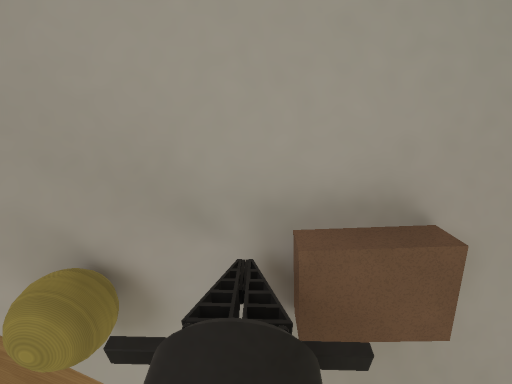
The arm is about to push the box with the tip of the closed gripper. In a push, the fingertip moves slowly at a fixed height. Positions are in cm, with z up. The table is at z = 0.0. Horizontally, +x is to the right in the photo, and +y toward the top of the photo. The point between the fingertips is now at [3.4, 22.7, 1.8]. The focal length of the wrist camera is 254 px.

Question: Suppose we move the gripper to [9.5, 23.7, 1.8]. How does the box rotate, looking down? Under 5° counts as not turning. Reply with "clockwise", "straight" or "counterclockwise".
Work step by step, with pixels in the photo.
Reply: The push goes from [245, 265] to [355, 252].
In the photo, it goes mostly right.
The center of mass is at [368, 283]. Projected to the push's height, it's at [371, 288].
The push's line passes above the center of mass.
Pushing right, above the center of mass, turns it clockwise.
Answer: clockwise

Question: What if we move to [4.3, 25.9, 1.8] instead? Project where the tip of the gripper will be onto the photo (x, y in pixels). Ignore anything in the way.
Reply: [261, 213]

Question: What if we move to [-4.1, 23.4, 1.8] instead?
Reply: [116, 253]

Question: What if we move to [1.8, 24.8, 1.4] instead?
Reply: [218, 229]
